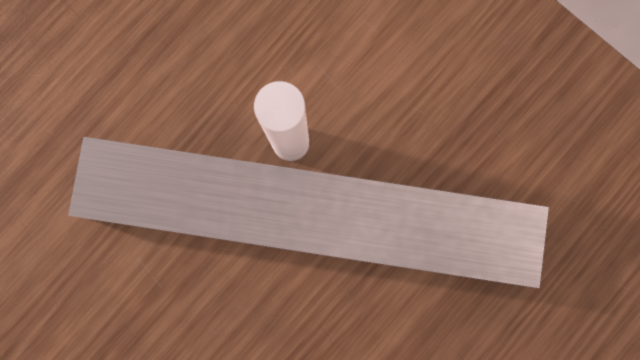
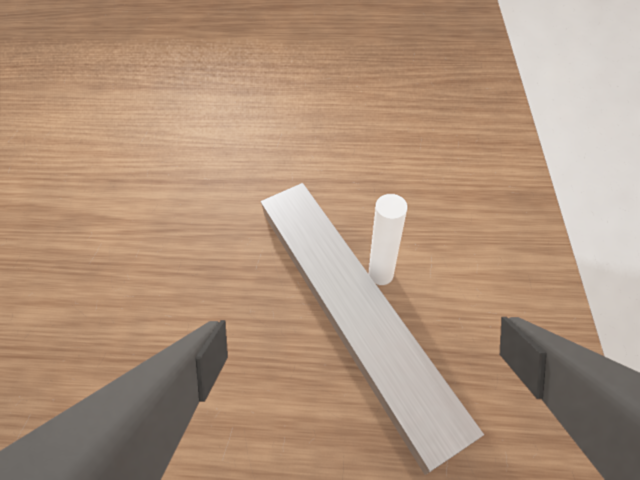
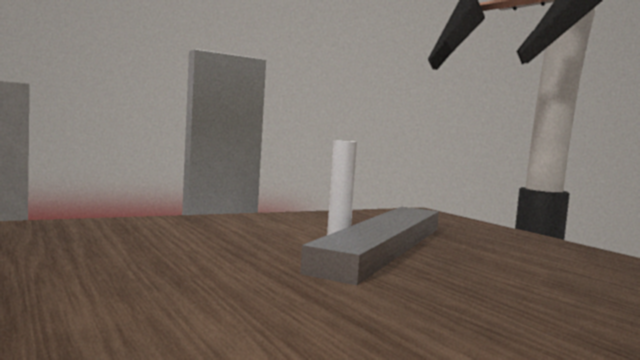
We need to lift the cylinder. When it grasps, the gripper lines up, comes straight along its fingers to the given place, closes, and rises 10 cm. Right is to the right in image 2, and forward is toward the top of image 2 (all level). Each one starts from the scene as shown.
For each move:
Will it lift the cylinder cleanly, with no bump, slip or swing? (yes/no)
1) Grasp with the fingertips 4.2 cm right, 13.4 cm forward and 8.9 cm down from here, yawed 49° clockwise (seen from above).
yes
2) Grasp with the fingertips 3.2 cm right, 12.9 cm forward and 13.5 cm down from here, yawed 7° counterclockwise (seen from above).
yes
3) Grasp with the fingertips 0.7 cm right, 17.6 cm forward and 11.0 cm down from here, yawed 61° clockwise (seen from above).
no
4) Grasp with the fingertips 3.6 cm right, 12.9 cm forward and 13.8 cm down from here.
yes
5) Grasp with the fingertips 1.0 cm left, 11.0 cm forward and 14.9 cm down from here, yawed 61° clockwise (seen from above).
no
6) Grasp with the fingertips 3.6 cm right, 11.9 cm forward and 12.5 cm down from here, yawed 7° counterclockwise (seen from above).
no
